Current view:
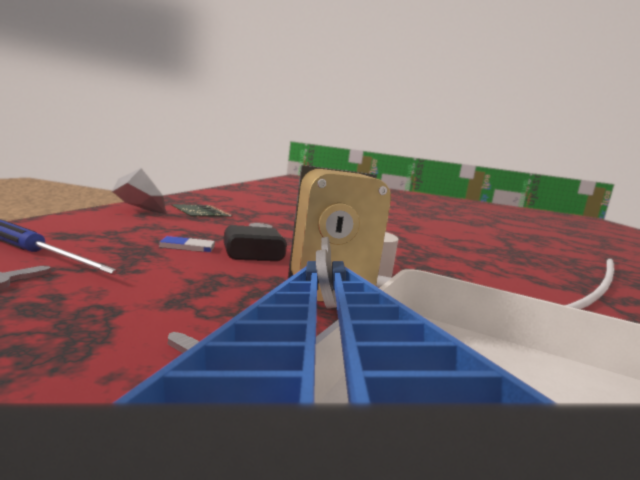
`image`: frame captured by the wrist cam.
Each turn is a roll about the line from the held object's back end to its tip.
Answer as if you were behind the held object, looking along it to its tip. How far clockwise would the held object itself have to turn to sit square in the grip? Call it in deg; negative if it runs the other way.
13
